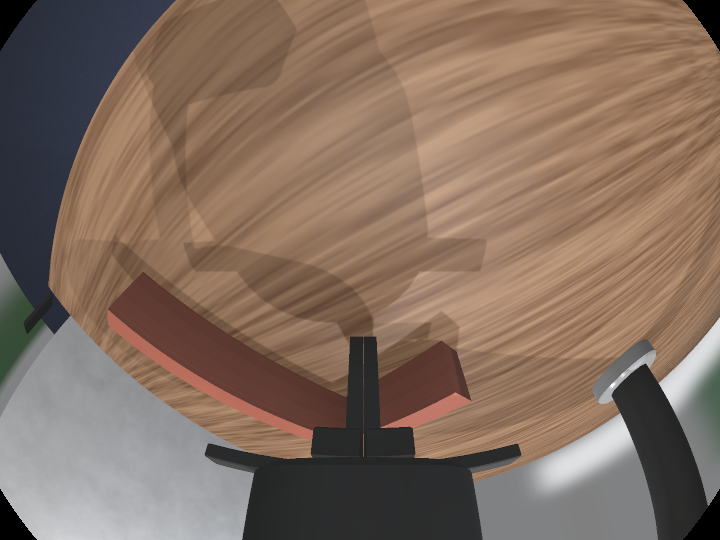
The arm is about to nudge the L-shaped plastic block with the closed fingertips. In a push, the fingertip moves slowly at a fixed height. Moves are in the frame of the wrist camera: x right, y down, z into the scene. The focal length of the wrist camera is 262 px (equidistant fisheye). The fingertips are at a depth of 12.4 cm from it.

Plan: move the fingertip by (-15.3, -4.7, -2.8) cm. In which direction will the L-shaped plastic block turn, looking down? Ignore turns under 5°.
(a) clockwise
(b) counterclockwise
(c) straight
c

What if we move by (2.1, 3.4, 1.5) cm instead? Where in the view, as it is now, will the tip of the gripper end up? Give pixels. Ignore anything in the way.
(399, 394)

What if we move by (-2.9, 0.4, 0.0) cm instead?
(304, 355)
